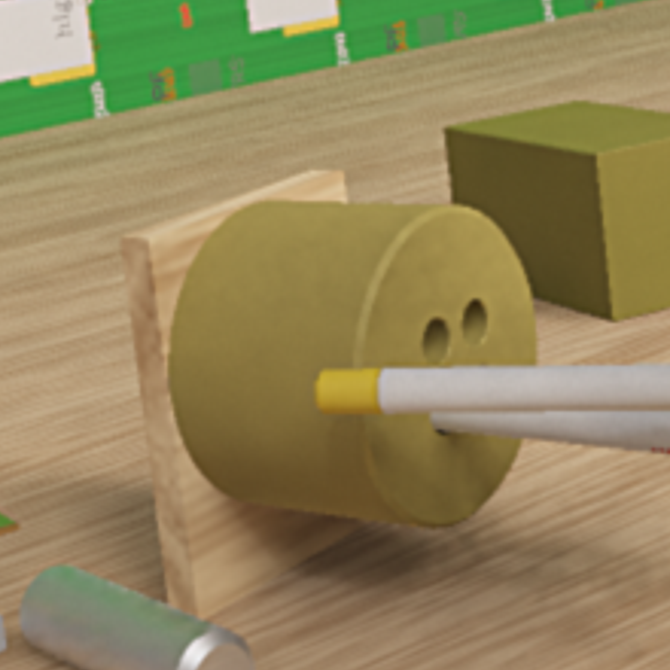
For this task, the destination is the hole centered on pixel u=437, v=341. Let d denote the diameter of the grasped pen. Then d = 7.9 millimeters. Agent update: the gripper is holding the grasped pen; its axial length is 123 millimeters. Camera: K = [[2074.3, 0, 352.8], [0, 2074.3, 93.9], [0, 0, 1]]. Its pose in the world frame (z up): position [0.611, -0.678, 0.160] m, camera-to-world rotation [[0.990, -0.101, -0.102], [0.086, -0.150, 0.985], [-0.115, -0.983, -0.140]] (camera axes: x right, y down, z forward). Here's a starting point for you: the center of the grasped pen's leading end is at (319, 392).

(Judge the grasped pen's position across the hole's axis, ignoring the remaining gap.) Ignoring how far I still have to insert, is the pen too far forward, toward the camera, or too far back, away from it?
It's too far forward.
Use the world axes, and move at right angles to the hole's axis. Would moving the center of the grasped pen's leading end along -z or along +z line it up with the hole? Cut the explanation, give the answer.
-z
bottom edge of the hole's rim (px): (435, 365)
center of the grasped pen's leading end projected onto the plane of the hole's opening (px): (314, 391)
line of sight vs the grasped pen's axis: 72 deg
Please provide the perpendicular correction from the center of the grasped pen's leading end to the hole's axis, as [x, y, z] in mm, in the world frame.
[20.5, 33.2, -1.8]
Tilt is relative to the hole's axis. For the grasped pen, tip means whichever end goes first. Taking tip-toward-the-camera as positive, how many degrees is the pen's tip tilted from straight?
19 degrees
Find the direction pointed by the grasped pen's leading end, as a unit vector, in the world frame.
[-0.98, 0.20, 0.01]
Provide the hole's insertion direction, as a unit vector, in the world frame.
[-0.85, 0.53, 0.00]
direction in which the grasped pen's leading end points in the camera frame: [-0.95, 0.05, 0.29]
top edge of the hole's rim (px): (439, 318)
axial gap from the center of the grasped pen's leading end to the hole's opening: 1.2 mm
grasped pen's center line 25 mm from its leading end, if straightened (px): (433, 403)
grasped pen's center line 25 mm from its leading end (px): (453, 390)
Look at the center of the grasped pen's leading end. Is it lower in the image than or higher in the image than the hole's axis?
lower
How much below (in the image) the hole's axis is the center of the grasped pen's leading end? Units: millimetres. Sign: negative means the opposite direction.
11.2
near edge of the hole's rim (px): (423, 340)
